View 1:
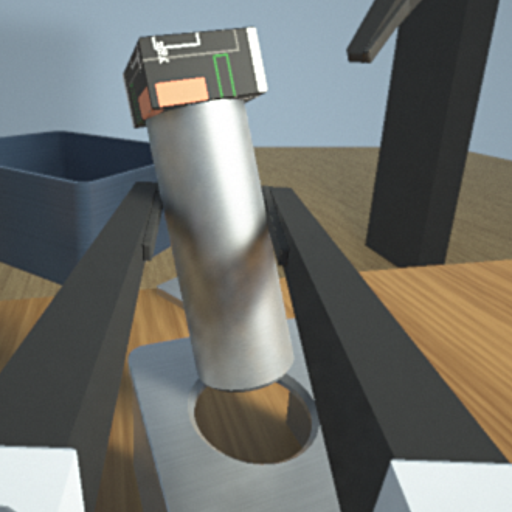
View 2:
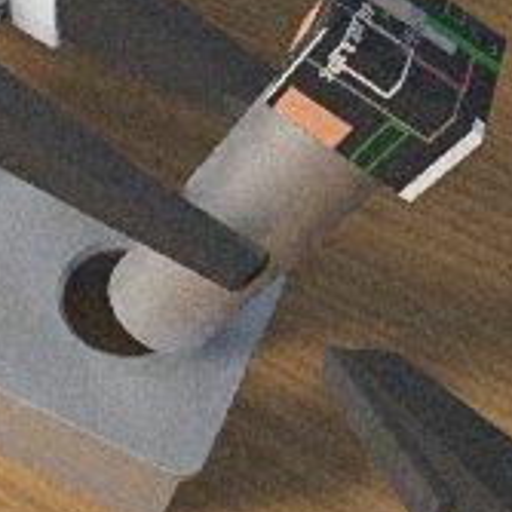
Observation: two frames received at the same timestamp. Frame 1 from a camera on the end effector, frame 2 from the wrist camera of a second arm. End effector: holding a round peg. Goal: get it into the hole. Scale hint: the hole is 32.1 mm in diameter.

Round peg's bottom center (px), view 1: [246, 368]
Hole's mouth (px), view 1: [252, 405]
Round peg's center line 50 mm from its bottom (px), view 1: [212, 200]
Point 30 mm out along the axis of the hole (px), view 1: [260, 308]
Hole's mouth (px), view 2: [126, 297]
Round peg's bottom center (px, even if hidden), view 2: [157, 306]
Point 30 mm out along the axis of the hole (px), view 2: [145, 227]
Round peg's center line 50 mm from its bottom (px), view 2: [274, 186]
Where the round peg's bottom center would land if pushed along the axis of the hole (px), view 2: [154, 316]
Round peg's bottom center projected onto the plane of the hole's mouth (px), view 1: [245, 382]

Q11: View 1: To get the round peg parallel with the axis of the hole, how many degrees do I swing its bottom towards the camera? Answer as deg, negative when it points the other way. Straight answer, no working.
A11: -10

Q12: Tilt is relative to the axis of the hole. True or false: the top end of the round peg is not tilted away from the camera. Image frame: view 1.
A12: False

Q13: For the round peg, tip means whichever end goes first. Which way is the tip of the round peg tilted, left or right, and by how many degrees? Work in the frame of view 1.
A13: Right, 15 degrees

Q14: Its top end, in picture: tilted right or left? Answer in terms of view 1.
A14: left

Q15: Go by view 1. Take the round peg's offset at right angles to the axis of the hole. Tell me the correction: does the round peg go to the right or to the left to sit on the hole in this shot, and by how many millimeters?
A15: To the right, 3 millimeters

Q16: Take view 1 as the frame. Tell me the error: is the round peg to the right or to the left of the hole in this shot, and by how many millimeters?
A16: To the left, 3 millimeters

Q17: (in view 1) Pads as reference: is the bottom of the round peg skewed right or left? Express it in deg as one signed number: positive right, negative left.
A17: 14

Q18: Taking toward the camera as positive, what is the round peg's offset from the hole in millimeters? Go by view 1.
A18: -8 mm

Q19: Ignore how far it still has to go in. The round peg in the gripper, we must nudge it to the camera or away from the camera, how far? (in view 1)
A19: To the camera, 8 mm.
